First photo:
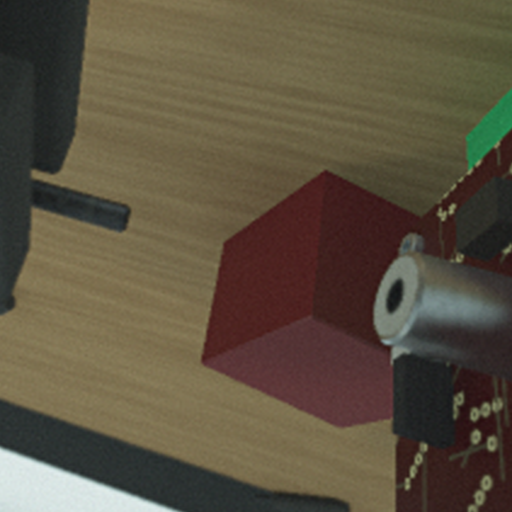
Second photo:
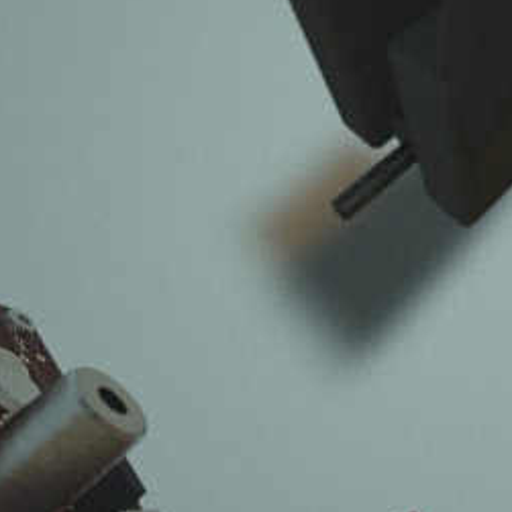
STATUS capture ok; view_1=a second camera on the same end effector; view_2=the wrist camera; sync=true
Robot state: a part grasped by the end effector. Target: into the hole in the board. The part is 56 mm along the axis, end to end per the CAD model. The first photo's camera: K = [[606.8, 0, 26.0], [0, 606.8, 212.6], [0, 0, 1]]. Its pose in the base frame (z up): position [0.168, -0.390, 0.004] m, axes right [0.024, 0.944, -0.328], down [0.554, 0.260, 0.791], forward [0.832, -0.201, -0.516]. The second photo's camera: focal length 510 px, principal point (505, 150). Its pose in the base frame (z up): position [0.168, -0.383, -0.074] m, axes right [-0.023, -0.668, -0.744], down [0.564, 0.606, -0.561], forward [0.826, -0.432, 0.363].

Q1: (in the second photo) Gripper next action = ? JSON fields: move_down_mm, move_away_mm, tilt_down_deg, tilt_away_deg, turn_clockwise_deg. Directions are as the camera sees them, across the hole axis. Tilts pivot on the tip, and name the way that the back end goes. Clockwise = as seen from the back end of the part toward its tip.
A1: {"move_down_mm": 0.0, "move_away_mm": 0.0, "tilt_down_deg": 0, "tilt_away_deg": 0, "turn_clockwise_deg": 0}
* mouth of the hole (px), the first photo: (395, 296)
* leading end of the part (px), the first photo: (128, 220)
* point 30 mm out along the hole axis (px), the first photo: (132, 221)
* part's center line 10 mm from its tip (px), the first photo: (49, 197)
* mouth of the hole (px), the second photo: (112, 400)
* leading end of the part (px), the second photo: (337, 213)
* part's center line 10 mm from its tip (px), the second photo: (394, 165)
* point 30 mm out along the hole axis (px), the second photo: (334, 215)
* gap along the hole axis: 0.0304 m
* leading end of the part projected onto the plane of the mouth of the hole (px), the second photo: (112, 400)
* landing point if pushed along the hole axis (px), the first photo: (395, 296)
